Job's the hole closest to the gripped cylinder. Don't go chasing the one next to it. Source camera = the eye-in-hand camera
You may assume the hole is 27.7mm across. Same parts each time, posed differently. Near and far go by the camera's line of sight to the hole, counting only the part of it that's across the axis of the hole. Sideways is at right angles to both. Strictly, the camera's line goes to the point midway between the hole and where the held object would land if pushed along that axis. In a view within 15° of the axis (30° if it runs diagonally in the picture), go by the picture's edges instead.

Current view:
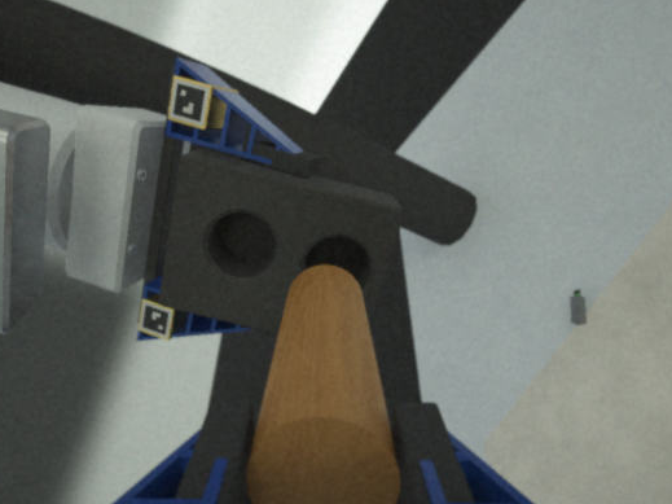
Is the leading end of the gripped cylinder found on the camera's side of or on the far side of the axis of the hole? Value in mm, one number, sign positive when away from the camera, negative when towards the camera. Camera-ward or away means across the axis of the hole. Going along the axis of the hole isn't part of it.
3.1
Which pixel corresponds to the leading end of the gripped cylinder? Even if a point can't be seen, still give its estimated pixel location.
(325, 300)

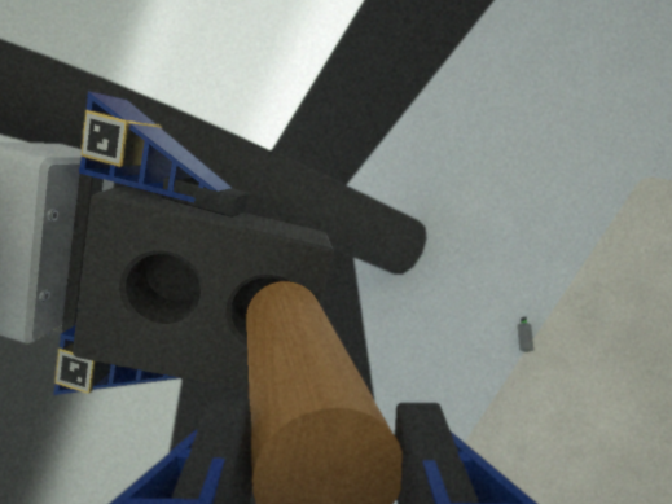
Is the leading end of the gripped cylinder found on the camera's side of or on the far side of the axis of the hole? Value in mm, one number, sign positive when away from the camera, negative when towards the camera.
-1.6
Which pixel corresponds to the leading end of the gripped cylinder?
(284, 318)

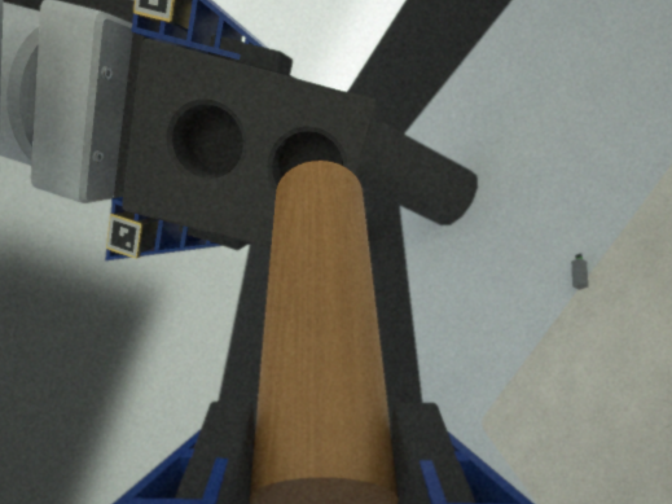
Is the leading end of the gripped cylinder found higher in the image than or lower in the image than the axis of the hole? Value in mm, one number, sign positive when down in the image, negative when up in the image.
5.4
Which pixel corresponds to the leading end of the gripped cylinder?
(319, 197)

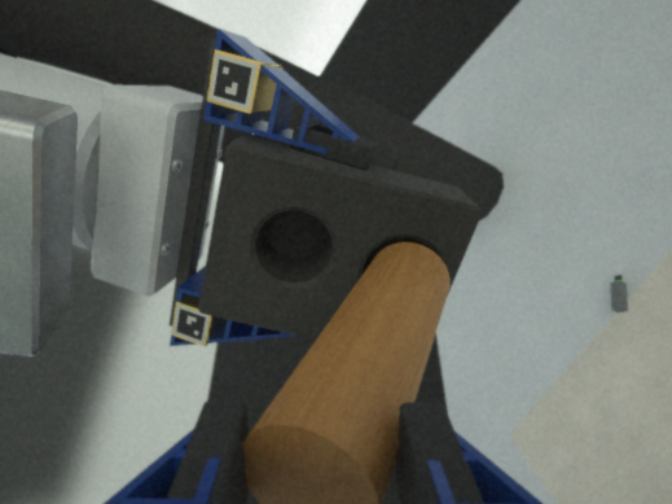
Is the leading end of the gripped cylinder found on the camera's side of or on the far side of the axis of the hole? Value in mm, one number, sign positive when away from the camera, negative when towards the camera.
-1.6
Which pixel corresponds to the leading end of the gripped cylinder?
(408, 279)

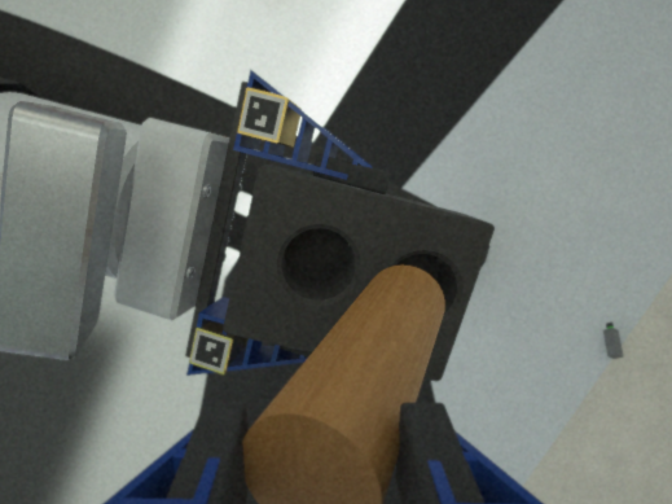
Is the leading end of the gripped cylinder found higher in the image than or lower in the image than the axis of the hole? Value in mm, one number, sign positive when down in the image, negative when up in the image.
0.4
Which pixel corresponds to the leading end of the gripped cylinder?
(404, 302)
